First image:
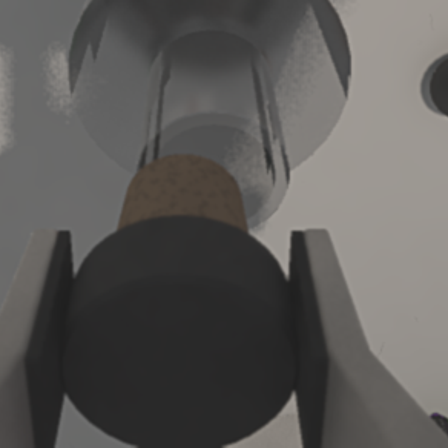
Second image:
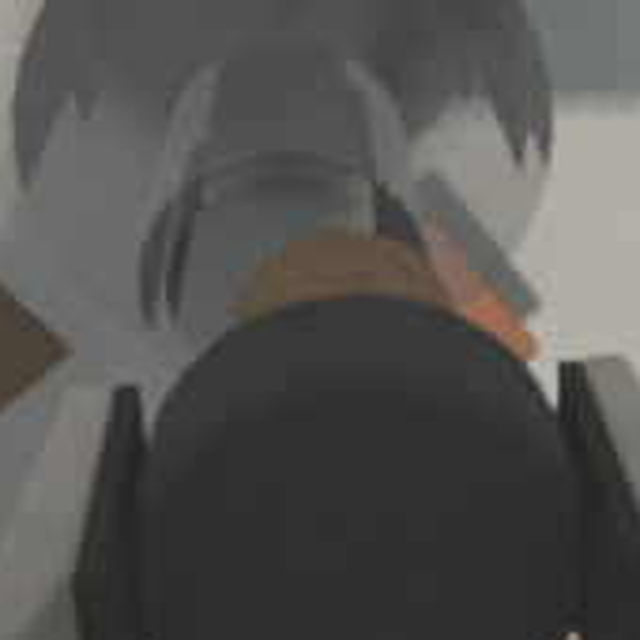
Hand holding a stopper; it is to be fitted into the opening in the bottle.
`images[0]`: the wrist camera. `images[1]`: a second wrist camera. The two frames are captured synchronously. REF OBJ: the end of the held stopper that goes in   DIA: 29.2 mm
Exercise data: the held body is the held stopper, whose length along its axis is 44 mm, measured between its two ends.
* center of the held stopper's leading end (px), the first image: (183, 203)
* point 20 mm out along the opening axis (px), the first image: (215, 235)
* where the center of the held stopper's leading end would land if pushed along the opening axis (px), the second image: (341, 289)
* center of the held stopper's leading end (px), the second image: (344, 331)
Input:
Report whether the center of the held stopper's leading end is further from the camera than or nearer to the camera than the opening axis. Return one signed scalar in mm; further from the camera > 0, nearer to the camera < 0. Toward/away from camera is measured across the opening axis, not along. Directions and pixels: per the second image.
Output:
+0.8
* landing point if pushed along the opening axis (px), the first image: (184, 174)
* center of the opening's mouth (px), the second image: (285, 285)
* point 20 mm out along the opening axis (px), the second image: (284, 370)
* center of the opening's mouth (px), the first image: (213, 177)
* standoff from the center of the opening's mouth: 10.5 mm
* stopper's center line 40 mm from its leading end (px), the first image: (179, 353)
